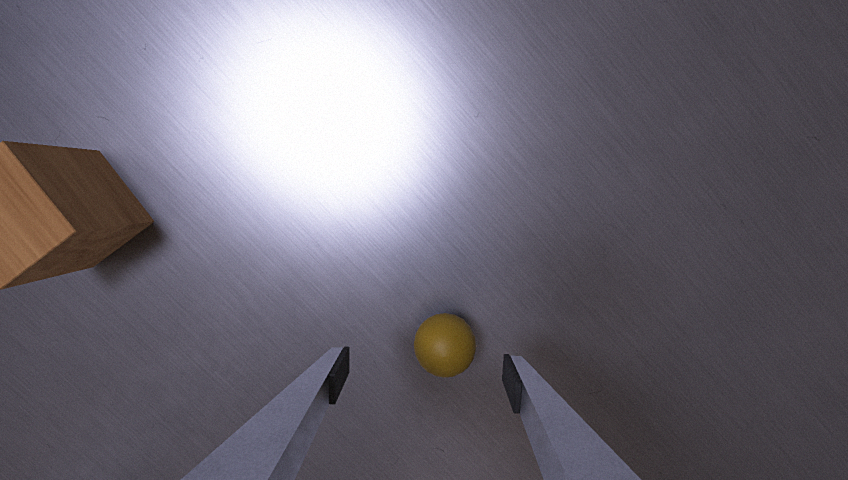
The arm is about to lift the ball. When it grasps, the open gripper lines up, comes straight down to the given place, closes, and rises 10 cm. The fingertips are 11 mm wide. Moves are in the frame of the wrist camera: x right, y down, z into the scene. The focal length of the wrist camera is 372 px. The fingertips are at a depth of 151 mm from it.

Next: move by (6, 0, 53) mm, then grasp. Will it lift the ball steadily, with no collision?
Yes.

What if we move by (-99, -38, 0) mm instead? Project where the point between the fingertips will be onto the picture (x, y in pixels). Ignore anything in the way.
(180, 269)

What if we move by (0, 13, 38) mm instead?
(425, 363)

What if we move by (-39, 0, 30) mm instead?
(344, 342)

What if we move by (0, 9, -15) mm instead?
(426, 400)

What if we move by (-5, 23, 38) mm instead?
(415, 382)

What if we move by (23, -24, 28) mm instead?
(474, 294)

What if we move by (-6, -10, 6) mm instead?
(412, 334)

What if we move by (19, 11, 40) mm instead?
(462, 359)
